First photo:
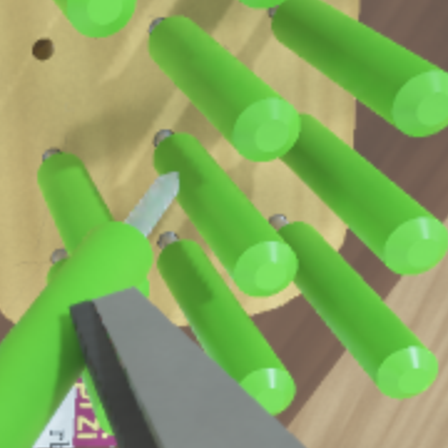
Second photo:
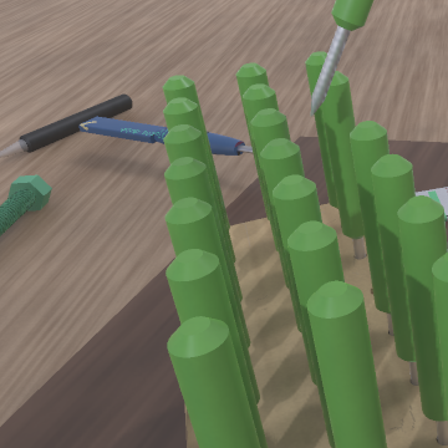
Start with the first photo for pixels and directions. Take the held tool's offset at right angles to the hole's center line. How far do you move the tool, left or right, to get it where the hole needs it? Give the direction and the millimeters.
8.9 mm left
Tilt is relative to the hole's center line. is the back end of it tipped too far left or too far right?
left
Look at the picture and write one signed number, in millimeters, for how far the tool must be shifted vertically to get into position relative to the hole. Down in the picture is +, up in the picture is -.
-2.9 mm
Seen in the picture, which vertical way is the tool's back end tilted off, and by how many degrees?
Down, 4°
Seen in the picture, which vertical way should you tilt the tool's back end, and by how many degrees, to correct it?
Up, 4°
